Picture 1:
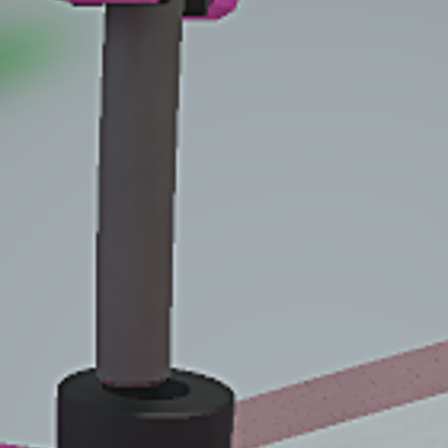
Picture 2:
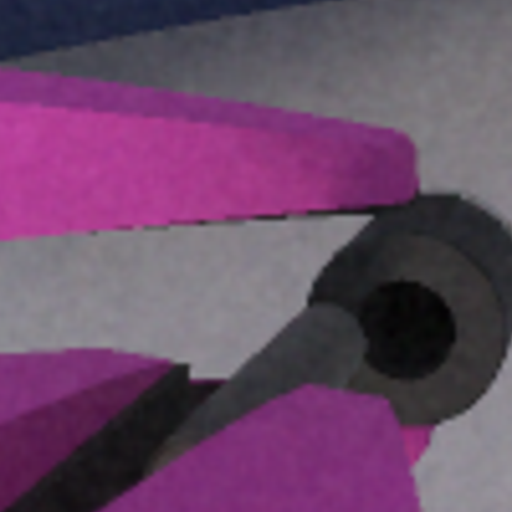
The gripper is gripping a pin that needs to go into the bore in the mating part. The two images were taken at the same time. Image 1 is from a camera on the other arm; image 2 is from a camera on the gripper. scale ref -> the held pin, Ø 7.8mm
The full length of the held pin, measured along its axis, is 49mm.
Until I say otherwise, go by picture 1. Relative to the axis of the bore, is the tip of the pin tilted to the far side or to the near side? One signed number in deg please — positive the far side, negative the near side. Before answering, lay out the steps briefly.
If it were straight, the pin would be seen about 75° from end-on
It's seen about 79° from end-on
Its rear end leans 79 - 75 = 4° to the far side, so its tip points to the near side
So: -4
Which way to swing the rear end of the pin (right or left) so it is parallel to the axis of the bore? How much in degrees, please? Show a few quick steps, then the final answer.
Tip at (133, 380)
30 mm back along its center line: (140, 90)
If it were straight, that would be at (157, 90)
The difference has a component of 17.1 px left
At about 10.06 px/mm, that's 17.1 / 10.06 = 1.7 mm
Its rear end leans asin(1.7 / 30) = 3° that way, so its tip points right
So: 3° right
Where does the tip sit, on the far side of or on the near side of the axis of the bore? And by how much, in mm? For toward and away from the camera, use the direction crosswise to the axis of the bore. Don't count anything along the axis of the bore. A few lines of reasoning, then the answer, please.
Picture 1: tip at (133, 380), bore at (146, 387)
Picture 2: tip at (326, 342), bore at (404, 330)
Let g be the gap along the axis, d the offset away from picture 1's camera, and s the offset to the right in picture 1
s ≈ -1.5 mm
In picture 1 it looks 0.6 mm out along the axis: 0.96 g + 0.27 d = 0.6
In picture 2 it looks 5.1 mm out along the axis: 0.31 g - 0.74 d + 0.59 s = 5.1
Solving: g = 2.6 mm, d = -7.0 mm
So: 7.0 mm to the near side
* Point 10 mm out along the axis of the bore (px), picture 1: (153, 299)
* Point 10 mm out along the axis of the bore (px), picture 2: (385, 359)
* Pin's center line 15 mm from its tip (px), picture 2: (296, 377)
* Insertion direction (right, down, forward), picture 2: [0.11, -0.34, 0.93]
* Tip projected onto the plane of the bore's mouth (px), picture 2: (332, 335)
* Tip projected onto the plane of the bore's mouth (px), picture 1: (131, 404)
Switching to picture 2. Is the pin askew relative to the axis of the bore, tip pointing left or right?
Left
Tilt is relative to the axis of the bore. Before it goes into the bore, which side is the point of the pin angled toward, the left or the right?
It's angled toward the left.
